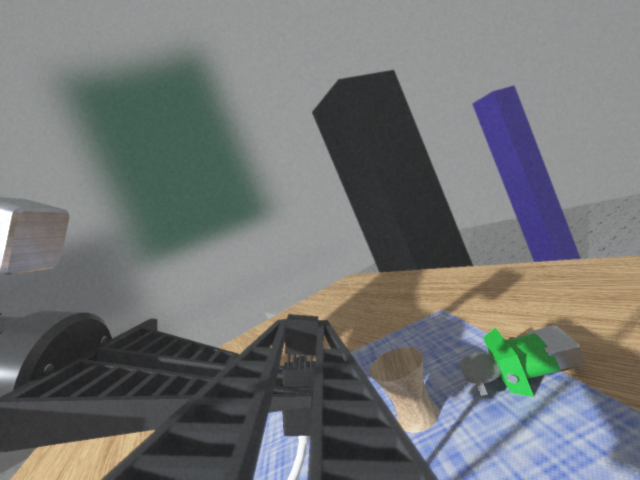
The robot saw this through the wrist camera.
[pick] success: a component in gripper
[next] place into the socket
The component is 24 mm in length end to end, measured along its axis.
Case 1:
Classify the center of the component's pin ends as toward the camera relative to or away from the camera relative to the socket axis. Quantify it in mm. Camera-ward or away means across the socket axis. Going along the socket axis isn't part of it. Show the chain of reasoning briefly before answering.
Leading end at [299, 367], socket at [299, 365]
Gap along the axis ≈ 6.0 mm
Pushed straight in, it lands at [300, 380]
Its miss has a component of 14.6 px toward the camera
Scale that way ≈ 1.0 px/mm
Offset = 14.6 / 1.0 = 14.6 mm
Answer: 14.6 mm toward
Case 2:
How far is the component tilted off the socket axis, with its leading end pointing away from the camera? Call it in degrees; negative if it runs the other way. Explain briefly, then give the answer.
If it were straight, the component would be seen about 65° from end-on
It's seen about 57° from end-on
Its tail end leans 65 - 57 = 8° toward the camera, so its leading end points away from the camera
Answer: 8
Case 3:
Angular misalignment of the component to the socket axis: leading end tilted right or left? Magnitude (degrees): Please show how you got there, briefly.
Leading end at [299, 367]
20 mm back along its center line: [302, 325]
If it were straight, that would be at [296, 323]
The difference has a component of 5.2 px right
At about 2.26 px/mm, that's 5.2 / 2.26 = 2.3 mm
Its tail end leans asin(2.3 / 20) = 7° that way, so its leading end points left
Answer: 7° left
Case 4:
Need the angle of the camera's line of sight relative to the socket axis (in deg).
65
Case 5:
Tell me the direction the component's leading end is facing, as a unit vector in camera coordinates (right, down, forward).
[-0.07, 0.98, 0.18]
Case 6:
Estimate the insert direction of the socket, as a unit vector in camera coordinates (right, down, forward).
[0.06, 1.00, 0.05]
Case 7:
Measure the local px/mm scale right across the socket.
2.0
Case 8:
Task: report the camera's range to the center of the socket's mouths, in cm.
16.4 cm
